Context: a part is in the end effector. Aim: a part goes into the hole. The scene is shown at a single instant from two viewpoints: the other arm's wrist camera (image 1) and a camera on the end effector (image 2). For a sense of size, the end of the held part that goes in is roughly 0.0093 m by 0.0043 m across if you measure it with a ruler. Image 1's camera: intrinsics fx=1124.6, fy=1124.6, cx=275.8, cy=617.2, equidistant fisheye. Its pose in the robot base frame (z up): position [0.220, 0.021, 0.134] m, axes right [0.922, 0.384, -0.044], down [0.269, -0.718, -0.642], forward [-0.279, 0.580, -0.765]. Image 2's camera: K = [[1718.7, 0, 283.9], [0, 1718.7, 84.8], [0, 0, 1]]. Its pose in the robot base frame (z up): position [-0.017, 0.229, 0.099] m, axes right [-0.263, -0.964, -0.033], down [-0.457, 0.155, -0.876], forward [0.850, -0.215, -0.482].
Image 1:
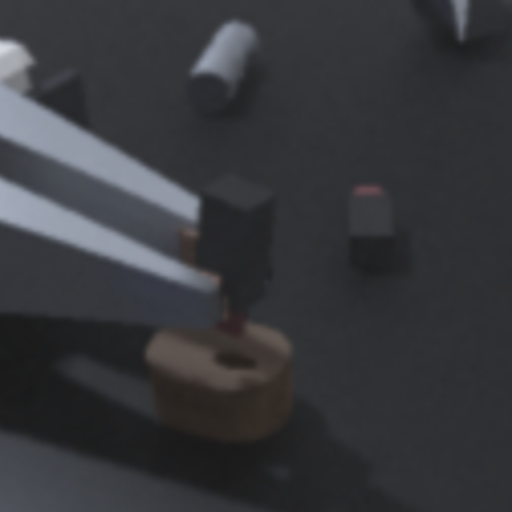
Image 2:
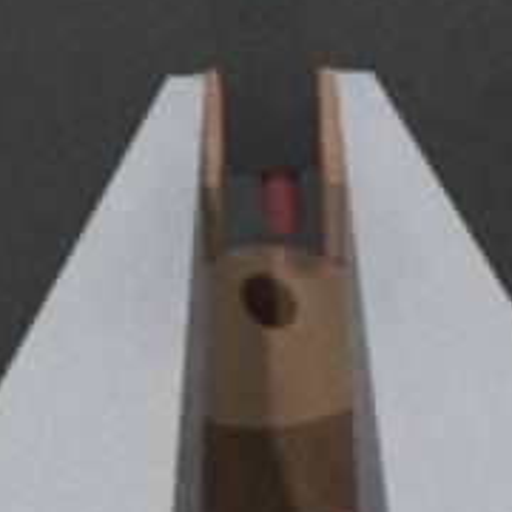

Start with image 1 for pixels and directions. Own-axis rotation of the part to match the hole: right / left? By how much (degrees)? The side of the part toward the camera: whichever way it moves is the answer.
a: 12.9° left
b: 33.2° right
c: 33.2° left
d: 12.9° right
d

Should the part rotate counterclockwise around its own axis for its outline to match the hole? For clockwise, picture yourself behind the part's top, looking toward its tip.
Yes

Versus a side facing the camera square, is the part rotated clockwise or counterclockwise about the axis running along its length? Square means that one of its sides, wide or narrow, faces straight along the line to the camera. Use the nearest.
Clockwise

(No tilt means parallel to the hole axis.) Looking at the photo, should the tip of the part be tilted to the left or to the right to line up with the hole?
To the right.

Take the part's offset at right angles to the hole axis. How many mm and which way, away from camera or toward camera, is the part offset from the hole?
2 mm toward the camera.

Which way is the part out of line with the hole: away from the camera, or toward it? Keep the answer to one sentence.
It is out of line toward the camera.

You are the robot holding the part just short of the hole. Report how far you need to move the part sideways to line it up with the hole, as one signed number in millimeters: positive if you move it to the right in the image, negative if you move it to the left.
+1 mm
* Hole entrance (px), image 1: [235, 361]
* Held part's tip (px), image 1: [226, 327]
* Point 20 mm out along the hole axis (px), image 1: [228, 283]
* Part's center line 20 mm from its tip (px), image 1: [233, 245]
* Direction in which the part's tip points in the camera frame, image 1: [-0.10, 0.64, 0.76]
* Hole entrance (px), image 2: [268, 299]
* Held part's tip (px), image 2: [285, 217]
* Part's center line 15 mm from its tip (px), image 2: [267, 87]
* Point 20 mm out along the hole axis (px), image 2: [260, 140]
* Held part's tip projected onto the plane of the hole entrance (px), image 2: [288, 297]
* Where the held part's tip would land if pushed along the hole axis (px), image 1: [229, 366]

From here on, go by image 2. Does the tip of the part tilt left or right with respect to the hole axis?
Right
